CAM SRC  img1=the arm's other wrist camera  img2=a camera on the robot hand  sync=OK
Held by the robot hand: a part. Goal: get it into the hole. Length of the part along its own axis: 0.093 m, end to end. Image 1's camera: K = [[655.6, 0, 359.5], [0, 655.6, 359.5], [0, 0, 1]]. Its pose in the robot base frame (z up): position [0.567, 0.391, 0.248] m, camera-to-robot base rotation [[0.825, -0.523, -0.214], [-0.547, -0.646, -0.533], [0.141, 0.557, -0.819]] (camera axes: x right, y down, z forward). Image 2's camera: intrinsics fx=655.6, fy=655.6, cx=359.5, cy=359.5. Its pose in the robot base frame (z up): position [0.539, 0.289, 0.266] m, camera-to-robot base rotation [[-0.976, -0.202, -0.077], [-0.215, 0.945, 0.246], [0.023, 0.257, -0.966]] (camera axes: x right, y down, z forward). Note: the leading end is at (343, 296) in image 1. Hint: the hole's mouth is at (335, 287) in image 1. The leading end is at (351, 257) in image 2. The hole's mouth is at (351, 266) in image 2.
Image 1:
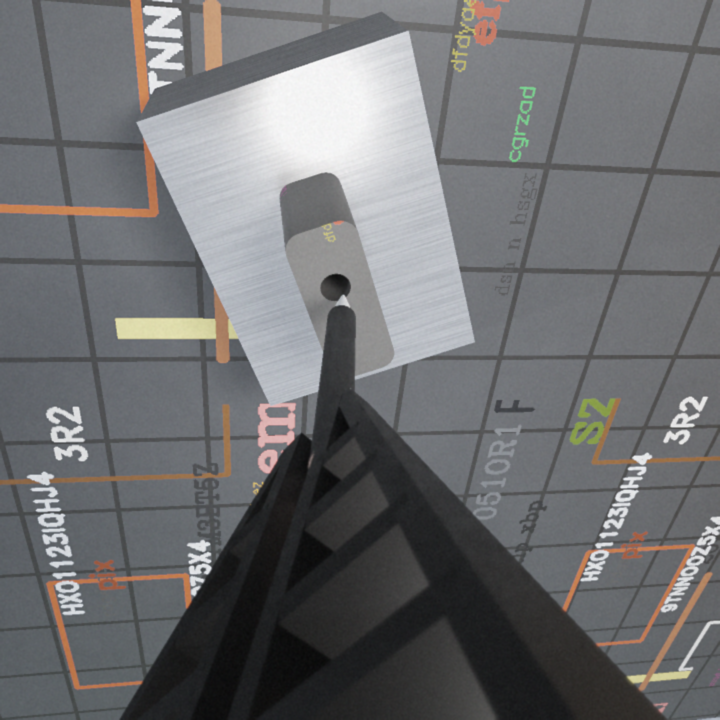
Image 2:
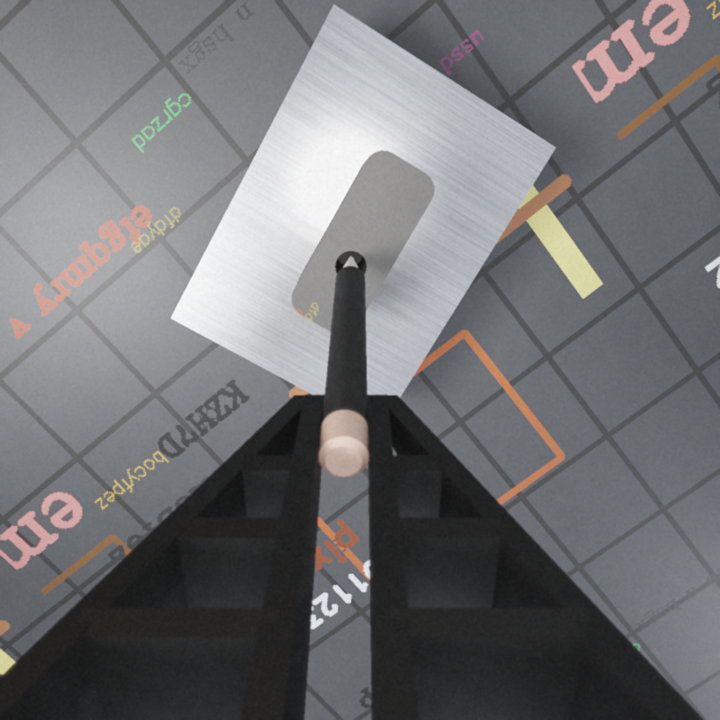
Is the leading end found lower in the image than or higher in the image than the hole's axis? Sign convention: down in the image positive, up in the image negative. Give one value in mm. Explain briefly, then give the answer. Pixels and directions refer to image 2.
Leading end at (351, 257), hole at (351, 266)
Gap along the axis ≈ 1.7 mm
Pushed straight in, it lands at (351, 256)
Its miss has a component of 9.9 px up in the image
Scale that way ≈ 3.67 px/mm
Offset = 9.9 / 3.67 = 2.7 mm
=> -2.7
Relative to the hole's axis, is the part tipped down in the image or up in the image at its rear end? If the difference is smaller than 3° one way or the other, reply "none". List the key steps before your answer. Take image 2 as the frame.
Leading end at (351, 257)
50 mm back along its center line: (348, 336)
If it were straight, that would be at (353, 284)
The difference has a component of 53.0 px down in the image
At about 4.92 px/mm, that's 53.0 / 4.92 = 10.8 mm
Its rear end leans asin(10.8 / 50) = 12° that way, so its leading end points up in the image
=> Down
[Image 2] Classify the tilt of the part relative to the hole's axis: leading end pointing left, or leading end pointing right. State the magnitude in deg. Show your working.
Leading end at (351, 257)
50 mm back along its center line: (348, 336)
If it were straight, that would be at (353, 284)
The difference has a component of 5.6 px left
At about 5.0 px/mm, that's 5.6 / 5.0 = 1.1 mm
Its rear end leans asin(1.1 / 50) = 1° that way, so its leading end points right
=> 1° right
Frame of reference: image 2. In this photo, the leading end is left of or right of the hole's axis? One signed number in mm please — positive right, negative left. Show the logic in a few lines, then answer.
Leading end at (351, 257), hole at (351, 266)
Gap along the axis ≈ 1.7 mm
Pushed straight in, it lands at (351, 256)
Its miss has a component of 0.2 px right
Scale that way ≈ 3.65 px/mm
Offset = 0.2 / 3.65 = 0.1 mm
=> 0.1
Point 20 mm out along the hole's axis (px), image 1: (344, 324)
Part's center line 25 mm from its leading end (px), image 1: (340, 329)
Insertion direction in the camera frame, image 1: [-0.14, -0.56, 0.82]
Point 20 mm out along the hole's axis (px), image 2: (351, 276)
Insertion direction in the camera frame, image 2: [-0.02, -0.26, 0.97]
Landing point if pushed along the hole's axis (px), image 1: (342, 293)
